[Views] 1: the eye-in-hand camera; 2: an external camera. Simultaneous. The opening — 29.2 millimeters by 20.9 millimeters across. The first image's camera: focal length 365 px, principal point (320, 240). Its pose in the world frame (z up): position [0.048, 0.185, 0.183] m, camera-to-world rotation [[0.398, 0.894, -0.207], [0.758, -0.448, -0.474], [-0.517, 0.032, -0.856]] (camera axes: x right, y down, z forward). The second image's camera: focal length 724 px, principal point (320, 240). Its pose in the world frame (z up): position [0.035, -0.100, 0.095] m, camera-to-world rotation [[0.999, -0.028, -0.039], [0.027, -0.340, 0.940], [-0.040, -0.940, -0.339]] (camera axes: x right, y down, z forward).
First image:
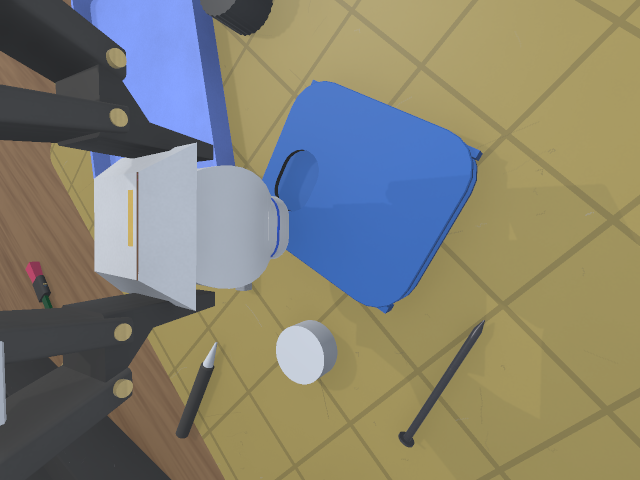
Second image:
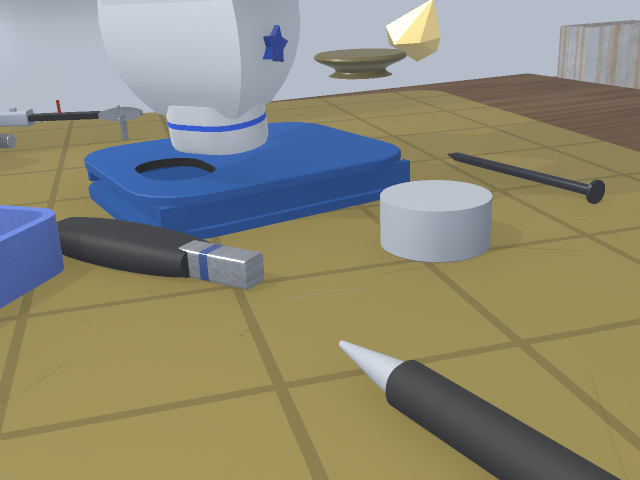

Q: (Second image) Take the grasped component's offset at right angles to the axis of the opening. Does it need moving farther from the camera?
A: Yes.
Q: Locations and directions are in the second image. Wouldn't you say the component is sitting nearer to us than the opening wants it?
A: Yes
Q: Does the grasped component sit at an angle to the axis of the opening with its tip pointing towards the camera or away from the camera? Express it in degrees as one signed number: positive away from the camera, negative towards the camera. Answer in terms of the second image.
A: +4
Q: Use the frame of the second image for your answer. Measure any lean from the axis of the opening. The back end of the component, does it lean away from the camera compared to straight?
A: No
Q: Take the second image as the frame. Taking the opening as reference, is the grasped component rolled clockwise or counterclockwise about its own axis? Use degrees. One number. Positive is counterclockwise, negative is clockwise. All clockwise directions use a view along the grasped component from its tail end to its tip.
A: +28
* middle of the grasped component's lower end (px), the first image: (273, 227)
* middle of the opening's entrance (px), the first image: (295, 180)
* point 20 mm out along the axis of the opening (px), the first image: (268, 175)
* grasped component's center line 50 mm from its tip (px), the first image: (169, 226)
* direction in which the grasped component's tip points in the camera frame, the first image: [0.61, -0.02, 0.79]
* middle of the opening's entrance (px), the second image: (174, 168)
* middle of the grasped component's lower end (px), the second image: (220, 142)
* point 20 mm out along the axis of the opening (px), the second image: (167, 101)
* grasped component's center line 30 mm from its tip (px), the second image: (201, 30)
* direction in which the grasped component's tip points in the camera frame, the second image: [0.10, 0.90, 0.42]
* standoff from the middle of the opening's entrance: 10 mm
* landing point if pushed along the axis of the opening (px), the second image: (223, 179)
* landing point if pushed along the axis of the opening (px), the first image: (287, 227)
